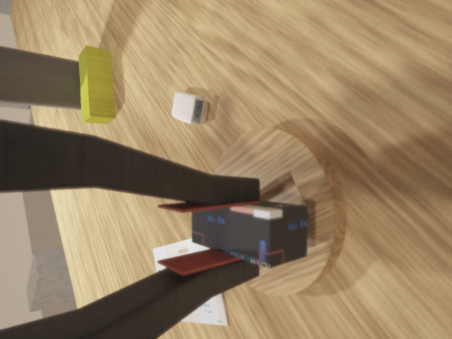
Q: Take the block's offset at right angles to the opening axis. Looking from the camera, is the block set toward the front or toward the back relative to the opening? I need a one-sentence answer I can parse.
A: It is set toward the front.

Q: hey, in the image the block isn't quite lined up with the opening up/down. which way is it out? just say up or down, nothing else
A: down

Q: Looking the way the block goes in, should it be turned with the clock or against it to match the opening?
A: Against it
